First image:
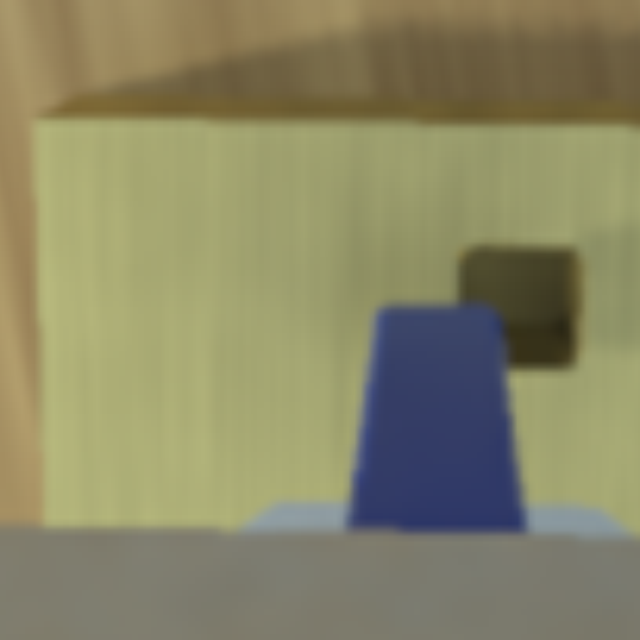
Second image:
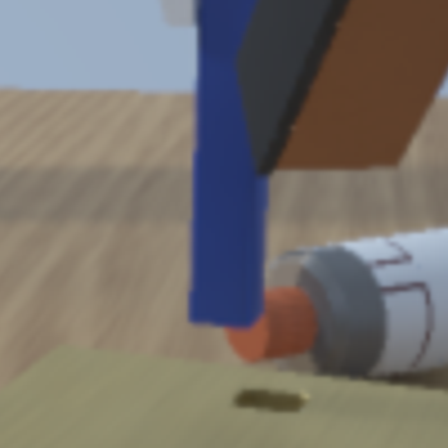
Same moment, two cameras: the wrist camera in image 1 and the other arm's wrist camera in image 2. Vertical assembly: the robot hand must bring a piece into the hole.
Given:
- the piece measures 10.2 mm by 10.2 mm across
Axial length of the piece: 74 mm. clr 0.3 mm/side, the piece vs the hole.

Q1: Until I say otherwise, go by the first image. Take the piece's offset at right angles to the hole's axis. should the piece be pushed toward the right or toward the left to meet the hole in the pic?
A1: toward the right
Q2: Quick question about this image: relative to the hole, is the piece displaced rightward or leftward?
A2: It's displaced leftward.
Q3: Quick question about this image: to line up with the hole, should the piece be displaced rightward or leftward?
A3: It should be displaced rightward.
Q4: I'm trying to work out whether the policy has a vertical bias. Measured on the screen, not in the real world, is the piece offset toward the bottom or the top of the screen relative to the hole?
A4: Bottom
